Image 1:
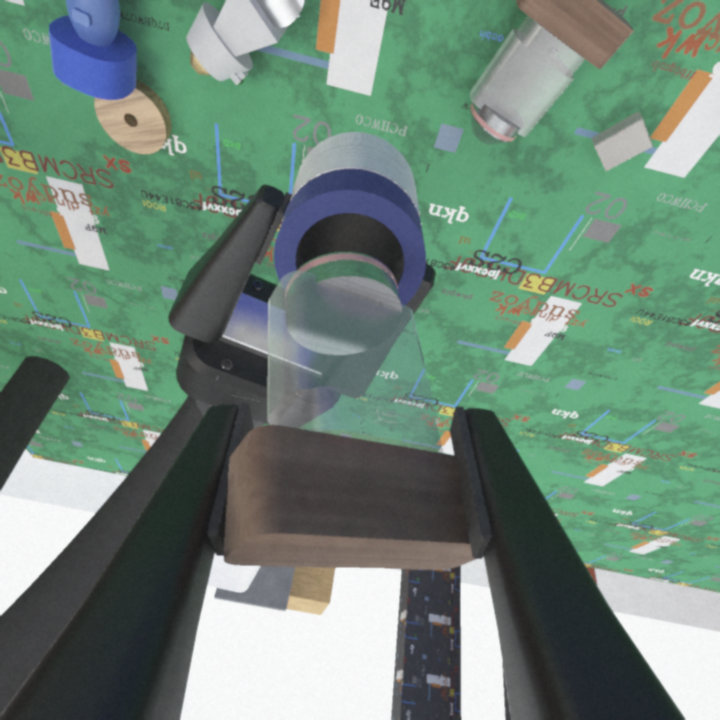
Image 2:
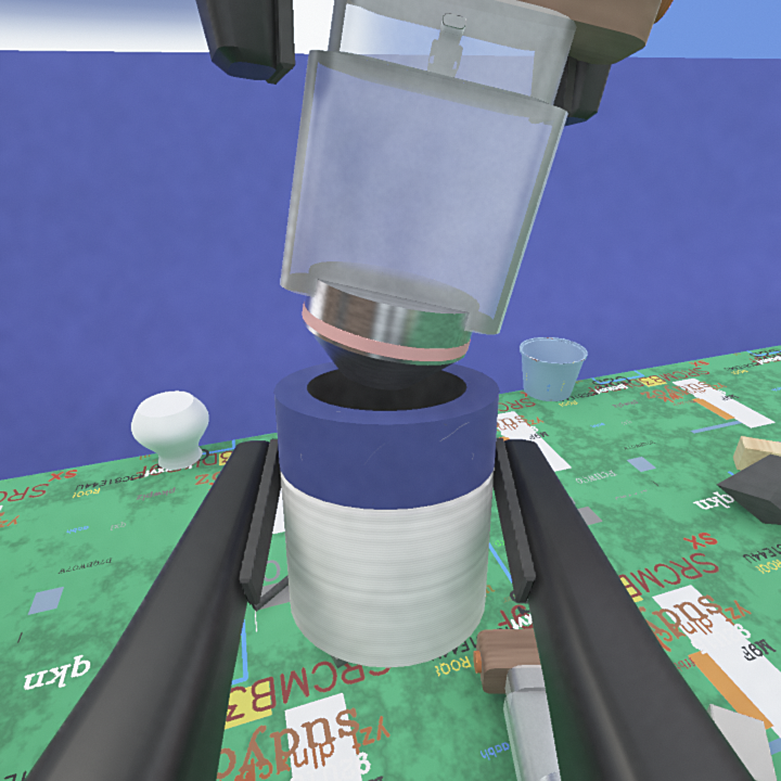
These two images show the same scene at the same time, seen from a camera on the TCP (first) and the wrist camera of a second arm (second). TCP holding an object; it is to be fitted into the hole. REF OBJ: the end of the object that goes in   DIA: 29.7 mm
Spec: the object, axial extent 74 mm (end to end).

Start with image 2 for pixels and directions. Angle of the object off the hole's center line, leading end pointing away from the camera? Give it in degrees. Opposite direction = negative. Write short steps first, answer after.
If it were straight, the object would be seen about 74° from end-on
It's seen about 68° from end-on
Its rear end leans 74 - 68 = 6° closer to the camera, so its leading end points farther from the camera
Final answer: 6

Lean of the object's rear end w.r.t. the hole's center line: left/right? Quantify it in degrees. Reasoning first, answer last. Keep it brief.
Leading end at (376, 373)
50 mm back along its center line: (444, 61)
If it were straight, that would be at (372, 61)
The difference has a component of 69.5 px right
At about 6.65 px/mm, that's 69.5 / 6.65 = 10.5 mm
Its rear end leans asin(10.5 / 50) = 12° that way, so its leading end points left
Final answer: 12 degrees right

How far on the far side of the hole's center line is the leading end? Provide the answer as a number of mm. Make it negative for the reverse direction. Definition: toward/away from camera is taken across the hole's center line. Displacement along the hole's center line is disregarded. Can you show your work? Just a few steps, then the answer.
Image 2: leading end at (376, 373), hole at (386, 383)
Image 1: leading end at (339, 274), hole at (349, 264)
Let g be the gap along the axis, d the offset away from image 2's camera, and s the offset to the right in image 2
s ≈ -1.9 mm
In image 2 it looks 2.0 mm out along the axis: 0.96 g + 0.29 d = 2.0
In image 1 it looks 2.8 mm out along the axis: 0.51 g - 0.8 d + 0.33 s = 2.8
Solving: g = 2.8 mm, d = -2.5 mm
Final answer: -2.5

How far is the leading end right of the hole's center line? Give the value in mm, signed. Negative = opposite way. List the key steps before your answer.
Leading end at (376, 373), hole at (386, 383)
Gap along the axis ≈ 2.9 mm
Pushed straight in, it lands at (376, 388)
Its miss has a component of 10.3 px left
Scale that way ≈ 5.29 px/mm
Offset = 10.3 / 5.29 = 1.9 mm
Final answer: -1.9
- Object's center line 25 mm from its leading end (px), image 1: (347, 344)
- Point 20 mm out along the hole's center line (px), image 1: (346, 306)
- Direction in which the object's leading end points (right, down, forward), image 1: [-0.11, -0.80, 0.59]
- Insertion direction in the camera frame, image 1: [0.03, -0.67, 0.74]
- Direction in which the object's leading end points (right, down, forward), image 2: [-0.21, 0.89, 0.40]
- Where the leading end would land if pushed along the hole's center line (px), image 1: (339, 268)
